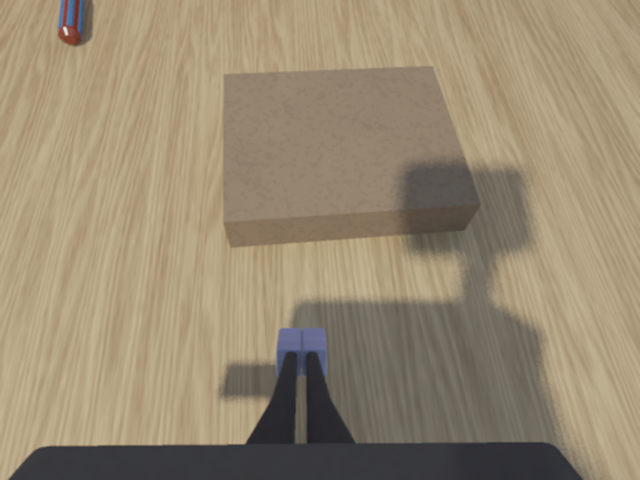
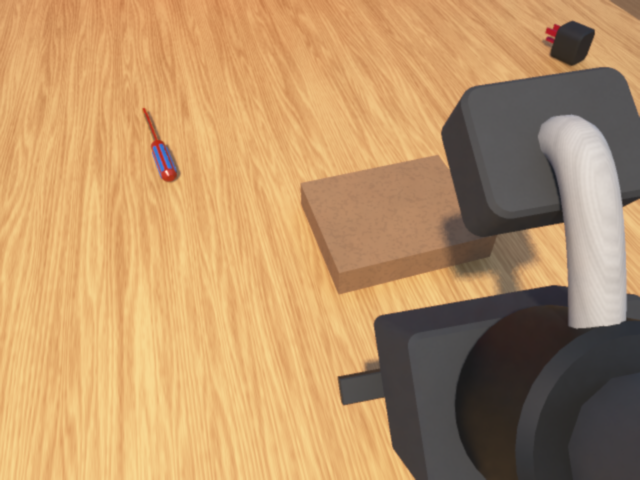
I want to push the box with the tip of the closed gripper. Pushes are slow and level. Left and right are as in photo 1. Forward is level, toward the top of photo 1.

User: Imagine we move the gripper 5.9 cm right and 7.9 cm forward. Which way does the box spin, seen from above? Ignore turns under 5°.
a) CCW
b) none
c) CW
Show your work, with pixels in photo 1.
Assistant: The push goes from (301, 340) to (427, 179).
In photo 1, it goes mostly up.
The center of mass is at (339, 149). Projected to the push's height, it's at (340, 143).
The push's line passes right of the center of mass.
Pushing up, right of the center of mass, turns it counterclockwise.
Answer: a

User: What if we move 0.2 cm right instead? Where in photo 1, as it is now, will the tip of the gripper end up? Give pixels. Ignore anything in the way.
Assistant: (305, 341)
